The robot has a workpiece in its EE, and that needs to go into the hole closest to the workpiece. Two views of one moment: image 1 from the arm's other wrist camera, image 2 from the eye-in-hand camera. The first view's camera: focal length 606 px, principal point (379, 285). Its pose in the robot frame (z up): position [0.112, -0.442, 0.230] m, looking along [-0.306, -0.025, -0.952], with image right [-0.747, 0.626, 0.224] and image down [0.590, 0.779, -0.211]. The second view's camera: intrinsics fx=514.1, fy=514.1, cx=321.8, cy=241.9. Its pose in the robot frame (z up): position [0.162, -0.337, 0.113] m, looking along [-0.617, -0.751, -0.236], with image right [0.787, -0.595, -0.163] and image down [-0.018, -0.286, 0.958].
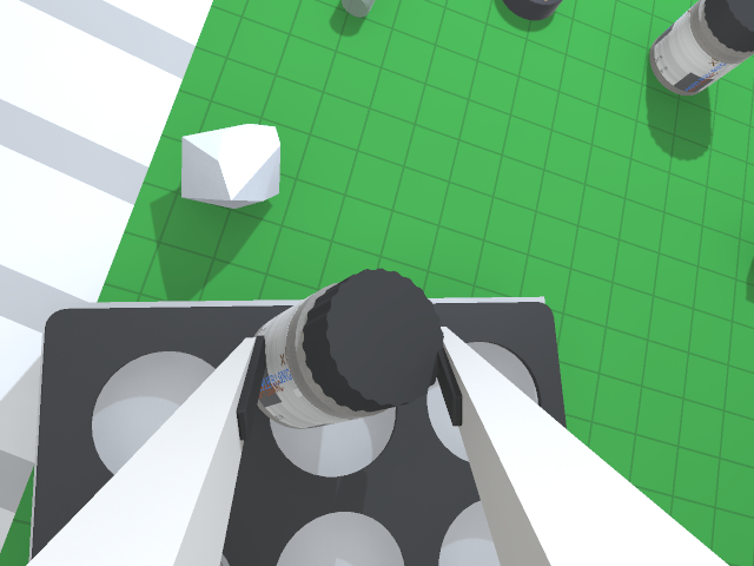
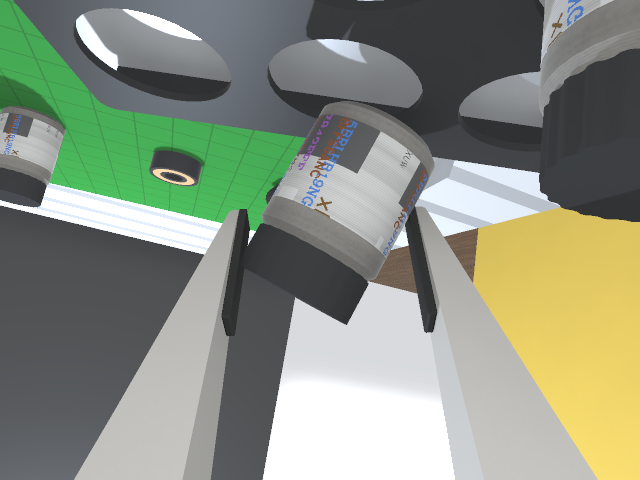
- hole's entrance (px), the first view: (334, 409)
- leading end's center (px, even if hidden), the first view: (298, 370)
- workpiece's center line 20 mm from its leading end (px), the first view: (329, 358)
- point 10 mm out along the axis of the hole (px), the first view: (340, 409)
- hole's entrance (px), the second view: (343, 88)
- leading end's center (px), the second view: (380, 135)
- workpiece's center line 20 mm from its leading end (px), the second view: (345, 198)
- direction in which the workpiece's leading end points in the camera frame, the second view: [0.48, -0.87, 0.13]
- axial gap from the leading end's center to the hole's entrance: 5 mm
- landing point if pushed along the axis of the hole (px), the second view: (383, 117)
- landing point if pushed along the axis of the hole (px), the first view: (296, 372)
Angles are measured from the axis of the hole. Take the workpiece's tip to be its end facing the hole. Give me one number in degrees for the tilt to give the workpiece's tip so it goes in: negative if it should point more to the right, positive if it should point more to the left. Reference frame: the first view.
-19°
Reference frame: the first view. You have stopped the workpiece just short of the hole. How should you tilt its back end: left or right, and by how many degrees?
Left, 19°
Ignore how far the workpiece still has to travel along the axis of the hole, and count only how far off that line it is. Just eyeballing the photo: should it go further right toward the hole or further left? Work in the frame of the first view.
It should go further right.
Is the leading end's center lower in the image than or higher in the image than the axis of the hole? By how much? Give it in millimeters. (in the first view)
11 mm higher
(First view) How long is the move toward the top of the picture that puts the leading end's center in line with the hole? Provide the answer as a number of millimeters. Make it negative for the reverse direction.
-11
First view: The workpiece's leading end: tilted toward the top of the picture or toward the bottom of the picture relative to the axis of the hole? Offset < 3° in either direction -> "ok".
down
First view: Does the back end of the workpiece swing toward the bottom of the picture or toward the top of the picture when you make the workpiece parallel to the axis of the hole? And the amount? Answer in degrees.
6° down
